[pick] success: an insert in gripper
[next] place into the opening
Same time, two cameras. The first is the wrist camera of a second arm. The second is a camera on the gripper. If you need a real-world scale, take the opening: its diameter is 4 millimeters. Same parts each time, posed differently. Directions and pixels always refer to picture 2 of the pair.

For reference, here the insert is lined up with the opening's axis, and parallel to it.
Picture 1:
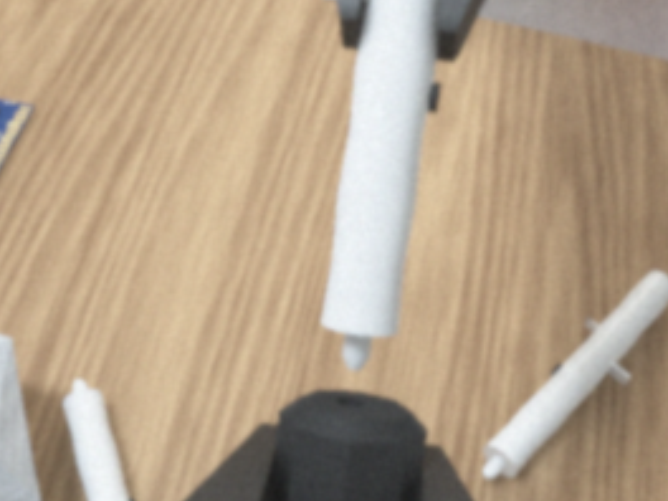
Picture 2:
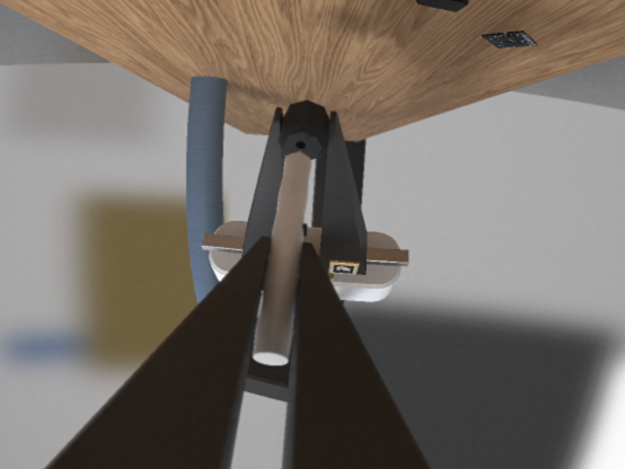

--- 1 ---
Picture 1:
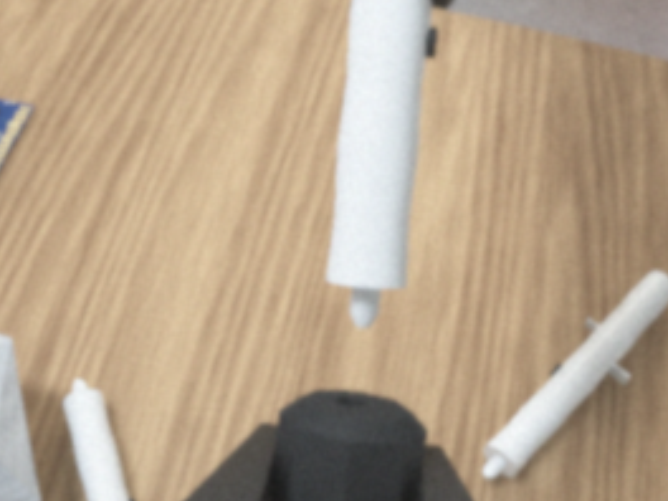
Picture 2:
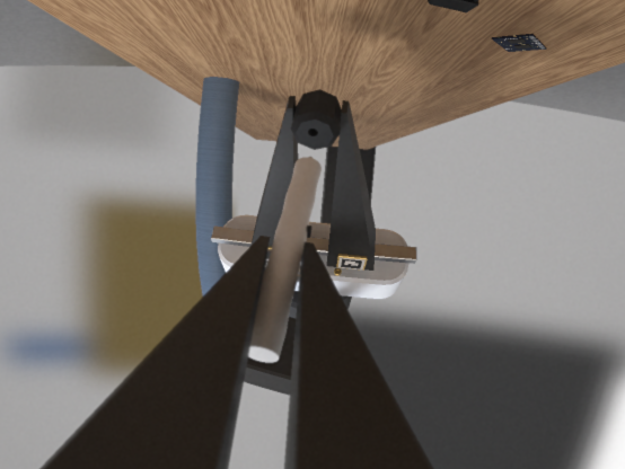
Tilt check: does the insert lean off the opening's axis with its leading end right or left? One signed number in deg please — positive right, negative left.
3
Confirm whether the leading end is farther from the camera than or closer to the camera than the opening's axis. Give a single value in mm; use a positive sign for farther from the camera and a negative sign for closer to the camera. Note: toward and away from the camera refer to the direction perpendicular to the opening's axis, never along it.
4

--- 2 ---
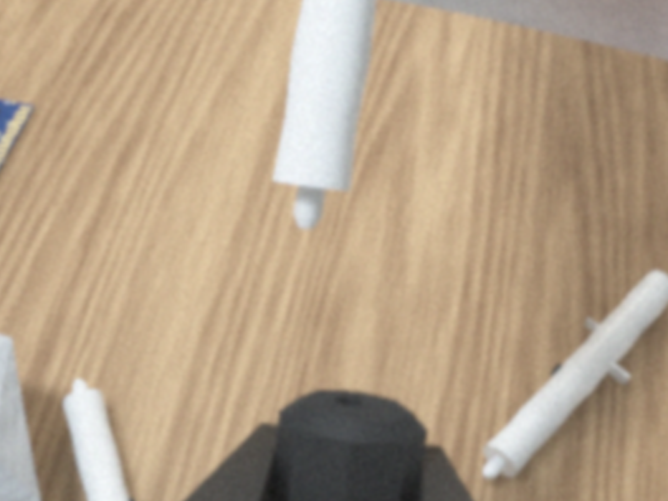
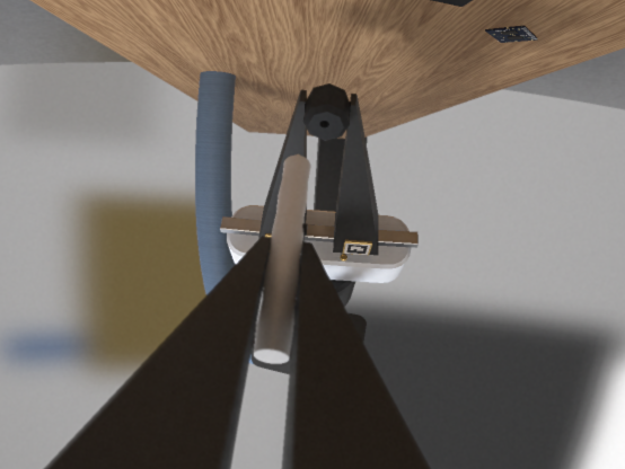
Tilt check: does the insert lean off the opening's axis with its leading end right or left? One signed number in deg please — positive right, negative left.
0
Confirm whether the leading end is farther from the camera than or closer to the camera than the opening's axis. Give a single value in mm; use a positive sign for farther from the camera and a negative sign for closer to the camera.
0

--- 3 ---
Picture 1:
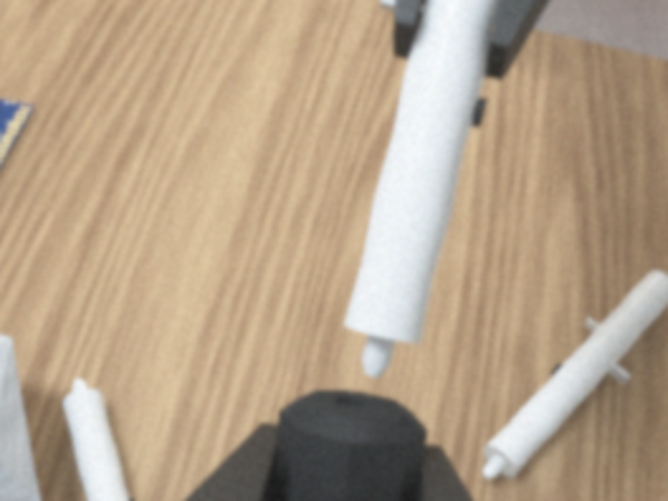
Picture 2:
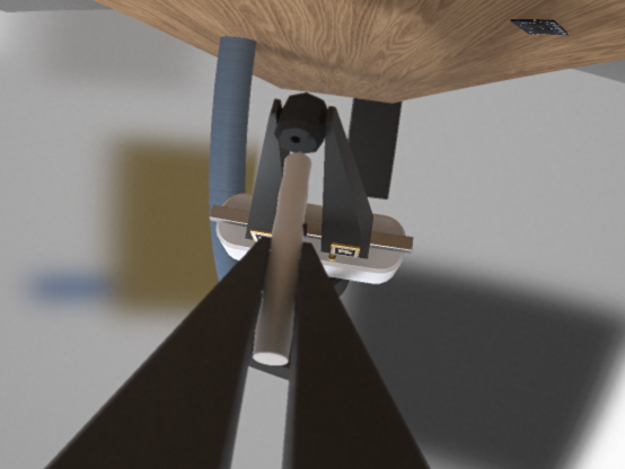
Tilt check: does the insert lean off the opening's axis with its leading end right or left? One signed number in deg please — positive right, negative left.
-4
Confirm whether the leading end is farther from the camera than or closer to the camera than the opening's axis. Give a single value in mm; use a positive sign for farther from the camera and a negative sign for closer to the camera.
2
